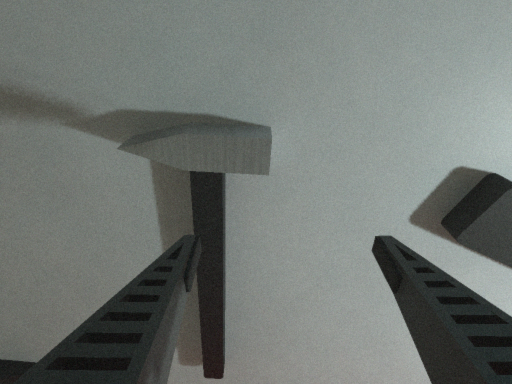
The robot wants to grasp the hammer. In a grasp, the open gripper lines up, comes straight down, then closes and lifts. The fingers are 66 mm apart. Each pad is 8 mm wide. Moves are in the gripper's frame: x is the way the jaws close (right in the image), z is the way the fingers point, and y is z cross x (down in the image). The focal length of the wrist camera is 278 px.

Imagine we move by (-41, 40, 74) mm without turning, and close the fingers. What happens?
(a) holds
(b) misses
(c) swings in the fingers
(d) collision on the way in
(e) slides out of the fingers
a
